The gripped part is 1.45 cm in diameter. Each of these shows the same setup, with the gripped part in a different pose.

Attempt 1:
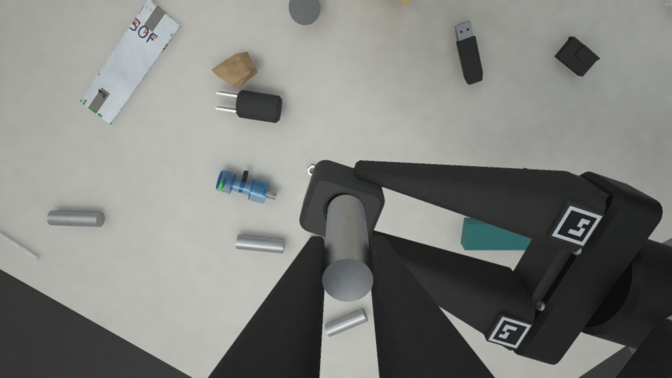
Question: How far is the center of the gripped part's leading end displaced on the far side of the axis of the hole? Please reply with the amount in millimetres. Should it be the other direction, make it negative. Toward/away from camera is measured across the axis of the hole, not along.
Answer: -10.1
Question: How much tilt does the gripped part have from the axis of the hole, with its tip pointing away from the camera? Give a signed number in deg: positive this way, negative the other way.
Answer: 0.2
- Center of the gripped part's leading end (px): (346, 211)
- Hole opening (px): (344, 210)
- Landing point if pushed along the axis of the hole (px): (345, 190)
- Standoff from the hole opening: 22.3 mm

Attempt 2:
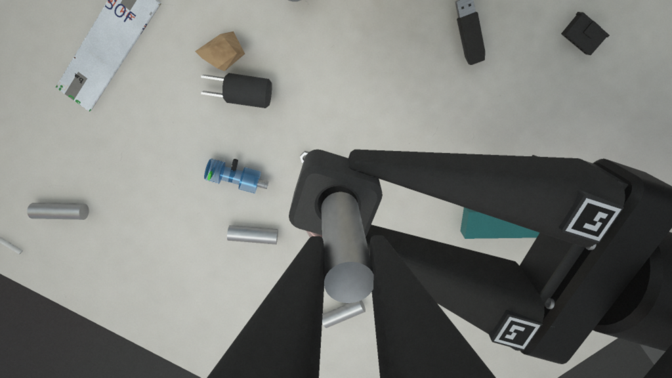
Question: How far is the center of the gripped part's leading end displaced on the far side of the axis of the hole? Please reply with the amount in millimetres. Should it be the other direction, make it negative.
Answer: -3.1
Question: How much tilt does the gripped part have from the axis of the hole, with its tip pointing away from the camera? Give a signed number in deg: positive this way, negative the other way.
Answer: -0.2
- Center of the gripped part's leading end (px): (339, 208)
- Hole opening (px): (337, 205)
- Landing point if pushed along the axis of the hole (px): (339, 199)
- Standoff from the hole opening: 8.6 mm

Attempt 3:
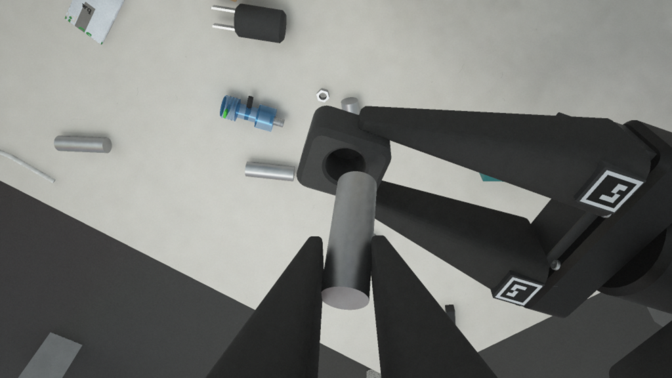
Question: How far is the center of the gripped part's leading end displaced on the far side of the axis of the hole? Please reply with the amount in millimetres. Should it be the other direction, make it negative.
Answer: -3.0
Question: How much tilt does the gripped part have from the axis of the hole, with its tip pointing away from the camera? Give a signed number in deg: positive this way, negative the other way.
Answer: -12.0
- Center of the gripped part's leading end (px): (357, 185)
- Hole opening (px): (345, 167)
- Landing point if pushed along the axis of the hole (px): (358, 162)
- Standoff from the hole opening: 15.8 mm
